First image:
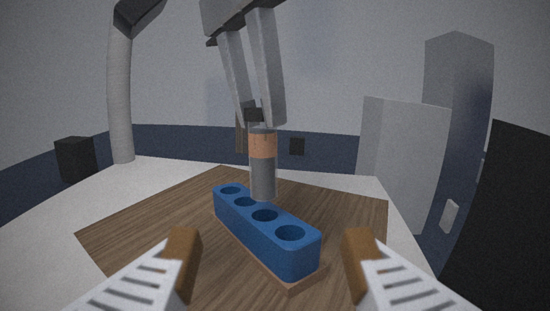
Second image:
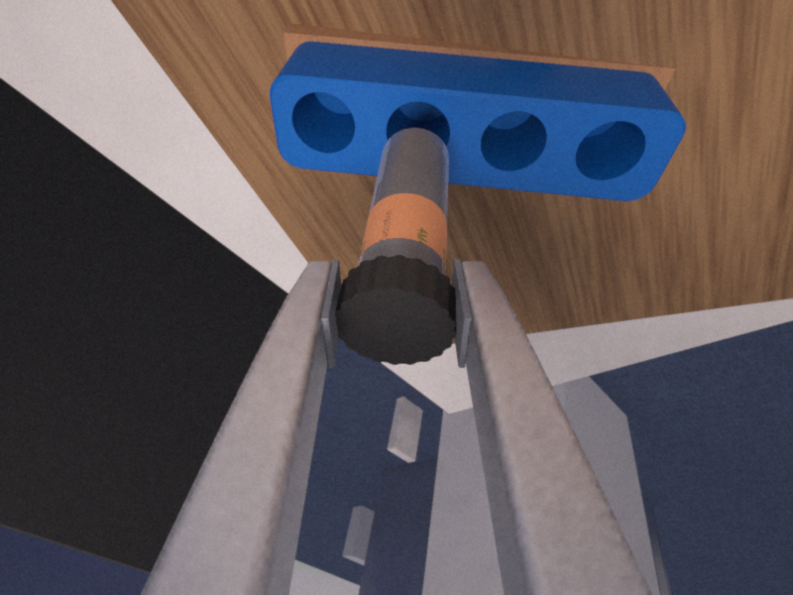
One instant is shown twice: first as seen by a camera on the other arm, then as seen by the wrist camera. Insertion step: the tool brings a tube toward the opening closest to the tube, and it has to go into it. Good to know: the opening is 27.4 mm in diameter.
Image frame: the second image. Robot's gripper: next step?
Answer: It's lined up and straight, so slide it straight in.
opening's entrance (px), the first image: (264, 215)
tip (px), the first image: (264, 197)
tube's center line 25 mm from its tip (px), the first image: (263, 173)
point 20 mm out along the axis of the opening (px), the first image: (264, 197)
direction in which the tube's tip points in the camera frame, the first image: [0.01, 0.97, 0.23]
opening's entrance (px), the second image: (417, 133)
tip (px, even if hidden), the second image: (415, 158)
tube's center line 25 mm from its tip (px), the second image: (410, 195)
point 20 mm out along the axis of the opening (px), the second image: (414, 158)
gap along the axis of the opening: 20 mm
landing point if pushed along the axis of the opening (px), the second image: (418, 133)
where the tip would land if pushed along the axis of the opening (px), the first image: (264, 214)
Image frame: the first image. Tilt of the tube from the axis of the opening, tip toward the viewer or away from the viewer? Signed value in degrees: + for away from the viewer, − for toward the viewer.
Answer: 0
